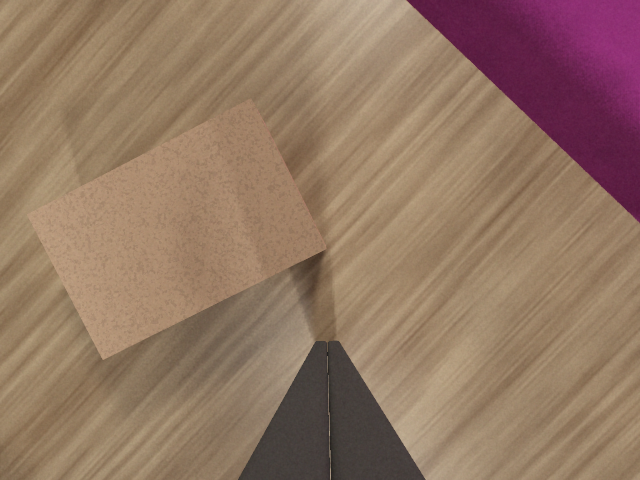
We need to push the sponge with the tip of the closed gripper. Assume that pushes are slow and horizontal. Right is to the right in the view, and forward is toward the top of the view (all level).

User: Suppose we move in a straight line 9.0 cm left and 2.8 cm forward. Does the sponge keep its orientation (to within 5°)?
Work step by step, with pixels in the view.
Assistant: The push goes from (327, 351) to (148, 295).
In the view, it goes mostly left.
The center of mass is at (192, 231). Projected to the push's height, it's at (203, 231).
The push's line passes below the center of mass.
Pushing left, below the center of mass, turns it clockwise.
Answer: No.

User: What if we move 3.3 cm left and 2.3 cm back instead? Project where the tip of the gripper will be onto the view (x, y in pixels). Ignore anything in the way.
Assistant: (262, 395)

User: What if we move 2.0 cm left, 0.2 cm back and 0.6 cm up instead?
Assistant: (285, 359)
